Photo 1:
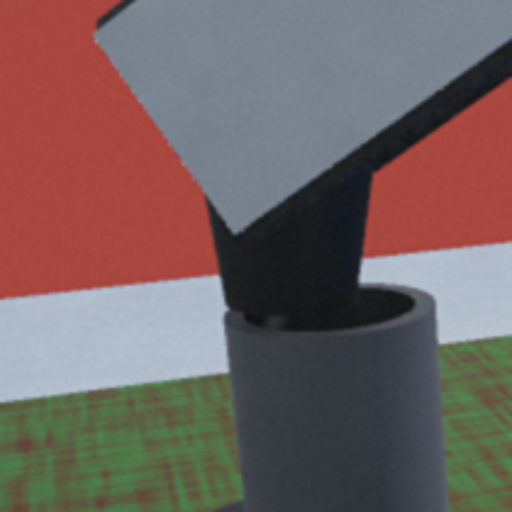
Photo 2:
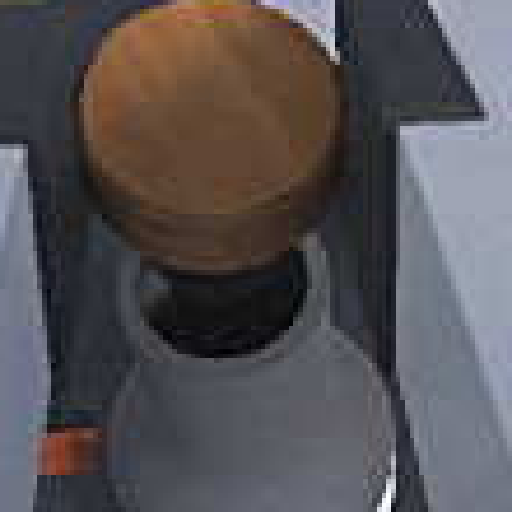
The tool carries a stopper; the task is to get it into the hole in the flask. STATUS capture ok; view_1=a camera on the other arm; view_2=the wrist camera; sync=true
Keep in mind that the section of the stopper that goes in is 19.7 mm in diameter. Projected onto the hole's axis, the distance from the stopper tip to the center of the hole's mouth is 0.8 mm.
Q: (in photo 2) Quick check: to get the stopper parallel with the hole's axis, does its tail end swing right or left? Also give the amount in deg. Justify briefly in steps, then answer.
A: Tip at x=216, y=243
30 mm back along its center line: x=209, y=106
If it were straight, that would be at x=189, y=95
The difference has a component of 18.0 px right
At about 9.99 px/mm, that's 18.0 / 9.99 = 1.8 mm
Its tail end leans asin(1.8 / 30) = 3° that way, so its tip points left
Answer: Left, 3°
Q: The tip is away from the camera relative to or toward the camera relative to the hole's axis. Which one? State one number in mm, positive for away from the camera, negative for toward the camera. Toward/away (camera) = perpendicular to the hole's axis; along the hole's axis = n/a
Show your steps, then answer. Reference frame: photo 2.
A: Photo 2: tip at x=216, y=243, hole at x=221, y=280
Photo 1: tip at x=291, y=303, hole at x=330, y=308
Let g be the gap along the axis, d the offset away from photo 2's camera, and s the offset to the right in photo 2
s ≈ 0.2 mm
In photo 2 it looks 4.4 mm out along the axis: 0.48 g + 0.88 d = 4.4
In photo 1 it looks 1.0 mm out along the axis: 0.97 g + 0.03 d + 0.25 s = 1.0
Solving: g = 0.8 mm, d = 4.5 mm
Answer: 4.5
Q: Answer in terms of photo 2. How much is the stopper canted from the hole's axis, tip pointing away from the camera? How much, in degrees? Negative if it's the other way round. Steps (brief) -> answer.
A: If it were straight, the stopper would be seen about 30° from end-on
It's seen about 27° from end-on
Its tail end leans 30 - 27 = 3° toward the camera, so its tip points away from the camera
Answer: 3
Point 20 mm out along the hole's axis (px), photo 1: x=315, y=138
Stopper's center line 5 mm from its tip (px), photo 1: x=290, y=261
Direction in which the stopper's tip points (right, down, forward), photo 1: [-0.01, 0.97, 0.26]
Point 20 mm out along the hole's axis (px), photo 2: x=204, y=190
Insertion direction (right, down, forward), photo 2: [0.13, 0.55, 0.82]
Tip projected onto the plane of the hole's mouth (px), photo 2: x=217, y=247
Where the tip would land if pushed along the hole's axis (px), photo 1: x=291, y=309
